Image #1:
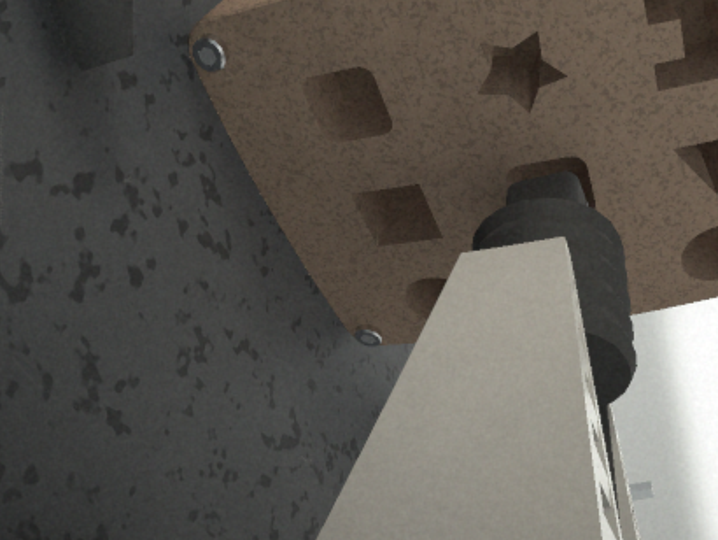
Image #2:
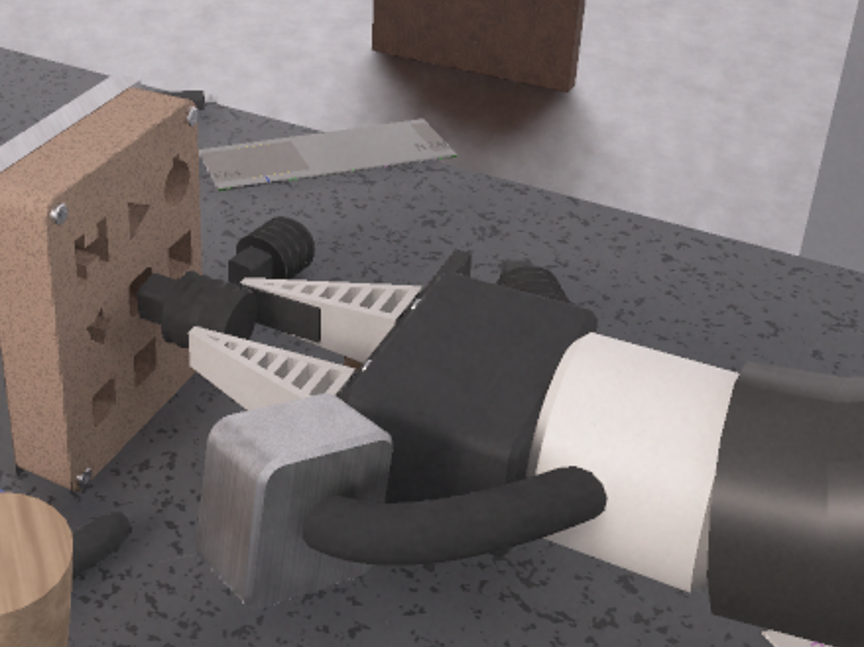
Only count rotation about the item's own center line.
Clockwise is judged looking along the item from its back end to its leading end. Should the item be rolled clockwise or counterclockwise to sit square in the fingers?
Clockwise
